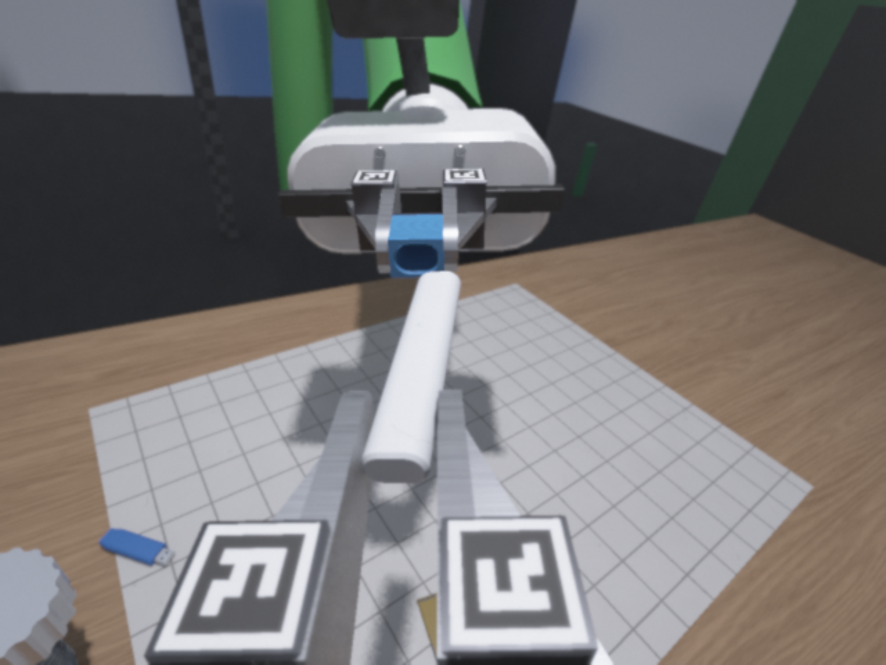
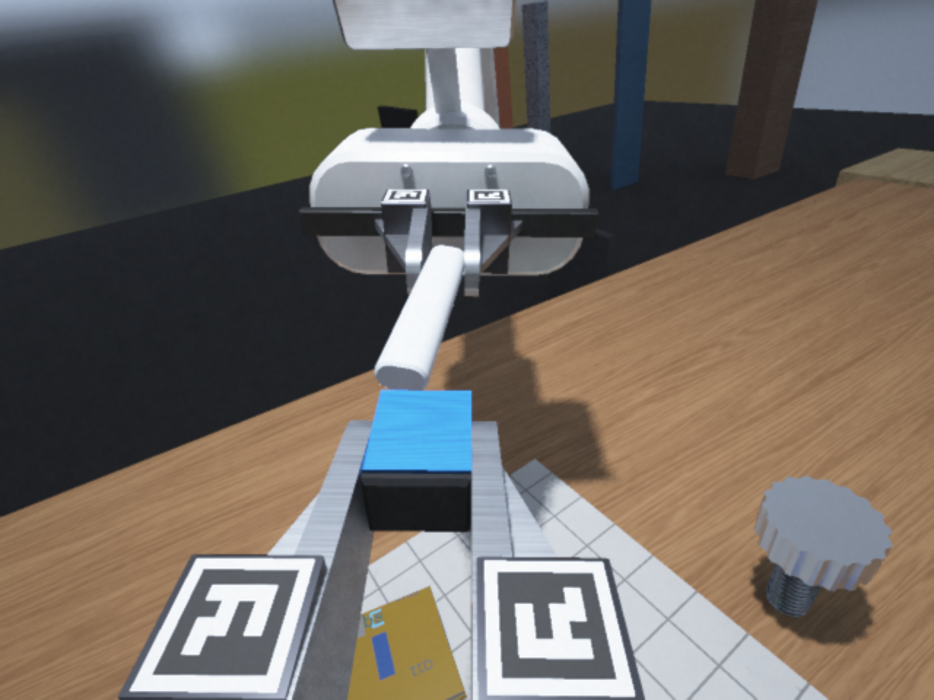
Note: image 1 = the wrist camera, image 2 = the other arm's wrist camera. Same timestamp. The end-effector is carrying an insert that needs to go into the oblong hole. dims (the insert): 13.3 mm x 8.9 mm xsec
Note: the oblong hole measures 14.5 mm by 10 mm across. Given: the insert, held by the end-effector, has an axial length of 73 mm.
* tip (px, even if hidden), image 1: (439,283)
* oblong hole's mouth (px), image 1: (416,258)
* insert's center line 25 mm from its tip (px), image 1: (428,328)
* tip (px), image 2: (400,379)
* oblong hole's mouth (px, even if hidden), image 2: (427,416)
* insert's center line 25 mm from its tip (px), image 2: (421,325)
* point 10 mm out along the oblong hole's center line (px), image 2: (430,387)
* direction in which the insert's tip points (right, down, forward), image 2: [-0.13, 0.58, -0.81]
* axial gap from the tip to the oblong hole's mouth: 14.9 mm
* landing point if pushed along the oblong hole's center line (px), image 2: (392,421)
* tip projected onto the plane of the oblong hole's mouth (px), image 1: (439,262)

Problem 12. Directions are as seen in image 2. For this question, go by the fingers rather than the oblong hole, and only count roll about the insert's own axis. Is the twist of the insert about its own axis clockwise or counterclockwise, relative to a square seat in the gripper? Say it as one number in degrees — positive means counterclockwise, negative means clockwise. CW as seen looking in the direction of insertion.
7

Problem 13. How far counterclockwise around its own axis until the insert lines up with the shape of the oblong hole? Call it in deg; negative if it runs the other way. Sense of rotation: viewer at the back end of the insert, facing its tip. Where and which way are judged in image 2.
-7

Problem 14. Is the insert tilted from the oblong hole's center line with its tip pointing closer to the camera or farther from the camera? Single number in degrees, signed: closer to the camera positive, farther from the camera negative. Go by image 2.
-1

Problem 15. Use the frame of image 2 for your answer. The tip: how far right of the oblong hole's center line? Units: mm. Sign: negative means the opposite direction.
-7.3

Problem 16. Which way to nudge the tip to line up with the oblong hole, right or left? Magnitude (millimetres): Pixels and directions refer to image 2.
7.3 mm right

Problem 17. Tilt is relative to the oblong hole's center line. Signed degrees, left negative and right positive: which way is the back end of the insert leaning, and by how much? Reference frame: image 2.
+7°

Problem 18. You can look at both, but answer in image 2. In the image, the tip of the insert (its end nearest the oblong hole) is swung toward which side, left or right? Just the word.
left

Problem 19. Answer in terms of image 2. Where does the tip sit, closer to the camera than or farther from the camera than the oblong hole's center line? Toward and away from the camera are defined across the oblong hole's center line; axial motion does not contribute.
farther
